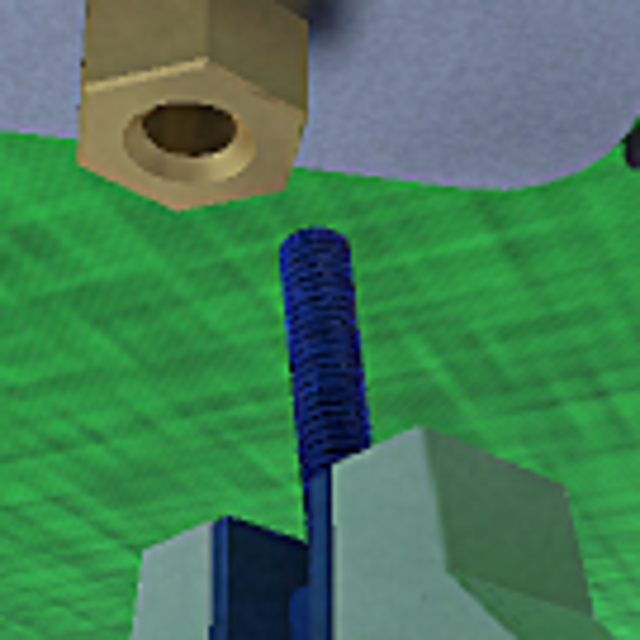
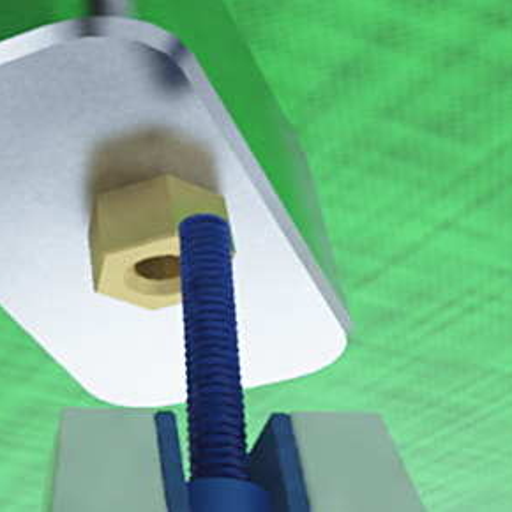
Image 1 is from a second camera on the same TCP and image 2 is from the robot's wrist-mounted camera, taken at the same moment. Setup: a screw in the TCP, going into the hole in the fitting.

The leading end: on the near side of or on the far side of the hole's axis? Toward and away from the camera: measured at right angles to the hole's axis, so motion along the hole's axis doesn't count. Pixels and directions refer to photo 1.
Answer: Far side

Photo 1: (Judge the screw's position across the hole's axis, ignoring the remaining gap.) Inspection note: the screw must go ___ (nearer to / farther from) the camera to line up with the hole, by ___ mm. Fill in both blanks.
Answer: Nearer to, 10.5 mm

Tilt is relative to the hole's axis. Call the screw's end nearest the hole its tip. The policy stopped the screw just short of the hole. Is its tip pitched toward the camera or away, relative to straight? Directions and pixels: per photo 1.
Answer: Its tip is pitched away from the camera.

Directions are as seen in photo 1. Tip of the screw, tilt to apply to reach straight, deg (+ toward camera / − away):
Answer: 4.4°
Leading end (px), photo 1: [314, 247]
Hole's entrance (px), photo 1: [189, 144]
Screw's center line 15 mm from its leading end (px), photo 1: [330, 406]
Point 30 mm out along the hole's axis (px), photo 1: [178, 514]
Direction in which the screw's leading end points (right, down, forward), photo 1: [-0.10, -0.91, 0.40]
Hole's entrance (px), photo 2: [163, 275]
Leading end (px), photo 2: [204, 226]
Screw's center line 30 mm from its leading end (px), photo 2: [219, 483]
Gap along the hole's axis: 2.0 mm
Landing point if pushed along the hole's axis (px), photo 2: [201, 212]
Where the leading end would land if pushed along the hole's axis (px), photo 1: [313, 226]

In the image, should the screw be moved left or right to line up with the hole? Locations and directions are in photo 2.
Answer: Left

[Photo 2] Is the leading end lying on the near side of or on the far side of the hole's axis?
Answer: Near side

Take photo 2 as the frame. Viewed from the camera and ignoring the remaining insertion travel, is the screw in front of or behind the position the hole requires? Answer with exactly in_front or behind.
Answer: in_front
